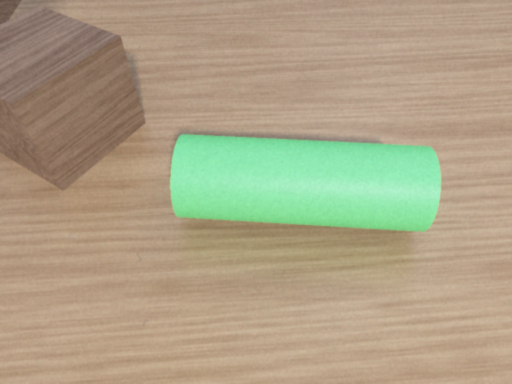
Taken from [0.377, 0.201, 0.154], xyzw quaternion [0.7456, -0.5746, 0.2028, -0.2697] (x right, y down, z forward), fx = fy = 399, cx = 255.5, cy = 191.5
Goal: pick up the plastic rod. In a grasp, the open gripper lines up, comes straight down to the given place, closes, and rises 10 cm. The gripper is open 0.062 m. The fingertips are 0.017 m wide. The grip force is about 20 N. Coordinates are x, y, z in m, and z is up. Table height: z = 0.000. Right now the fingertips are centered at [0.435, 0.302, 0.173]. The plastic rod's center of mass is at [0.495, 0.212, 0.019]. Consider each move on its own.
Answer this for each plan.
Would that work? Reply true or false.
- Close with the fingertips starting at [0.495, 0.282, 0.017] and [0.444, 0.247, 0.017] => false
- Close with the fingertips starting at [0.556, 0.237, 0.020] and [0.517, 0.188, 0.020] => false
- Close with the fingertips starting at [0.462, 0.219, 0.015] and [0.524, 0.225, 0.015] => true
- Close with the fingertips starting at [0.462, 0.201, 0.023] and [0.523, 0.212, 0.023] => true
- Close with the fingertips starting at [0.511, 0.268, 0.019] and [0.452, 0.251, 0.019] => true
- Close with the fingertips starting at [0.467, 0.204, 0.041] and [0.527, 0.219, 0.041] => false
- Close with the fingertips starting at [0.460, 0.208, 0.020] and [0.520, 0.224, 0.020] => true
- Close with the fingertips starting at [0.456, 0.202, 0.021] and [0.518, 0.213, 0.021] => true
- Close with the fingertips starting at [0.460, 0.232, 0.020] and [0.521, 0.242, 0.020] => true
